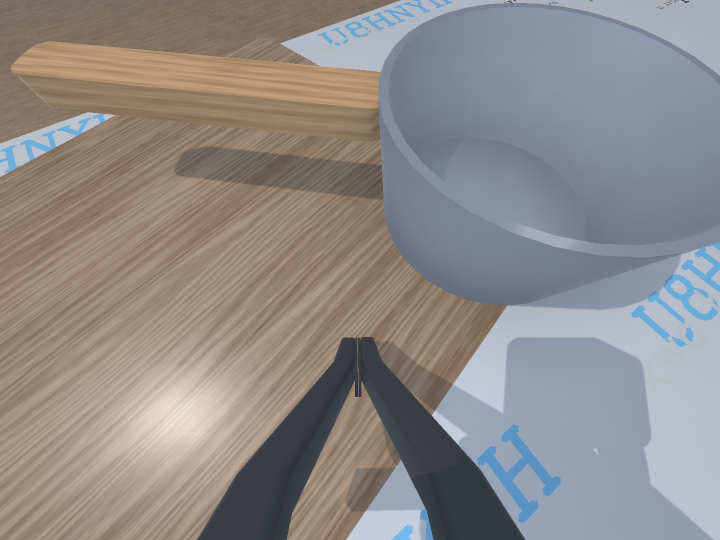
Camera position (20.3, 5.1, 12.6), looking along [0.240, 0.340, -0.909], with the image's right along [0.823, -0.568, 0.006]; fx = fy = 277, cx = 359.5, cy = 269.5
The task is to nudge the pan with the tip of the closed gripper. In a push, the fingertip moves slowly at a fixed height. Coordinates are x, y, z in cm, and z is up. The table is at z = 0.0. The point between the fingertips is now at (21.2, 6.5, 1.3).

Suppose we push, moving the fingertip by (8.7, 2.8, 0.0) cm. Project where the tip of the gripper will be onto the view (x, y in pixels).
(467, 201)

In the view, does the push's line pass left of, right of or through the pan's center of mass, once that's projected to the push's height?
Through it

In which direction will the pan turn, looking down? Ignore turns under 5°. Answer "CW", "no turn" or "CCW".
no turn
